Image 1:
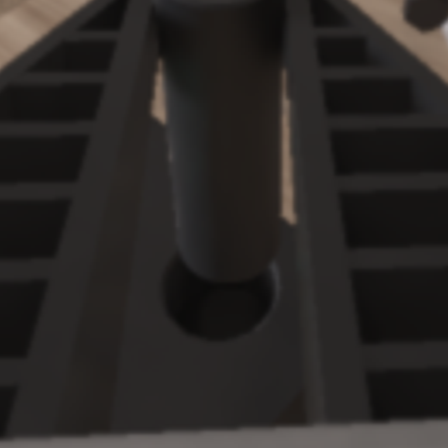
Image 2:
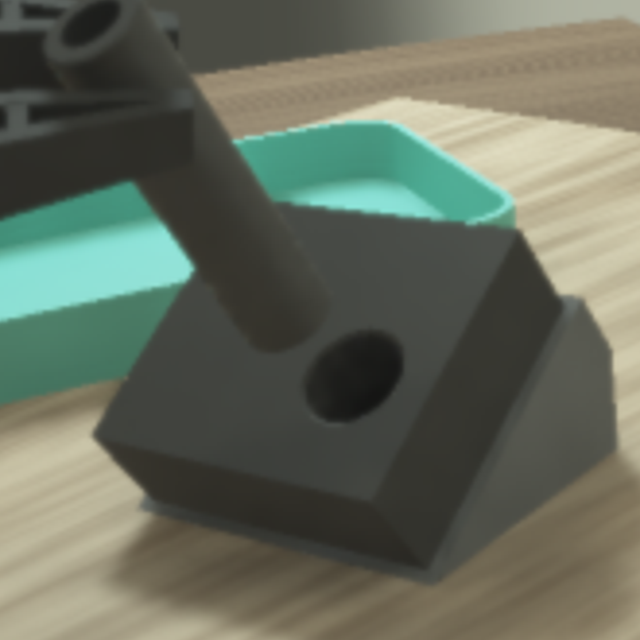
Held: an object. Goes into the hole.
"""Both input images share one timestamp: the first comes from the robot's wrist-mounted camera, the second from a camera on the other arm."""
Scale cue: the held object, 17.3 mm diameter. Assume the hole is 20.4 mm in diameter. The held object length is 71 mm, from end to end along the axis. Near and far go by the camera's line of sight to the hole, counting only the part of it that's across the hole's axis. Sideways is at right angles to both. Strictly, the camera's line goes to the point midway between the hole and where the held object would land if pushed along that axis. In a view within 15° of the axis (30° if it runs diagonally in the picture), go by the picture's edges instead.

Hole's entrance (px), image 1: [220, 286]
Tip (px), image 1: [229, 236]
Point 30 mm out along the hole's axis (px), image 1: [215, 205]
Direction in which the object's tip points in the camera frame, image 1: [-0.07, 0.65, 0.75]
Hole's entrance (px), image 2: [352, 375]
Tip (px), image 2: [287, 313]
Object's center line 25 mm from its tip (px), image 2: [223, 220]
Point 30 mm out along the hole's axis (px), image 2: [276, 275]
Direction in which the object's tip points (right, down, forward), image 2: [0.27, 0.56, 0.78]
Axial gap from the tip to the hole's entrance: 22.9 mm
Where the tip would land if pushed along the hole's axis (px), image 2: [344, 388]
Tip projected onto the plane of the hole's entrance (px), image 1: [232, 296]
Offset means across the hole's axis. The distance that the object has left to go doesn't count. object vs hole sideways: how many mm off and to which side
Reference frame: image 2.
2.5 mm, left
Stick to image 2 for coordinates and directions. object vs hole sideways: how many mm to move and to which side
2.5 mm, right
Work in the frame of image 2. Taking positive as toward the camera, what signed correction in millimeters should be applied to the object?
-1.6 mm
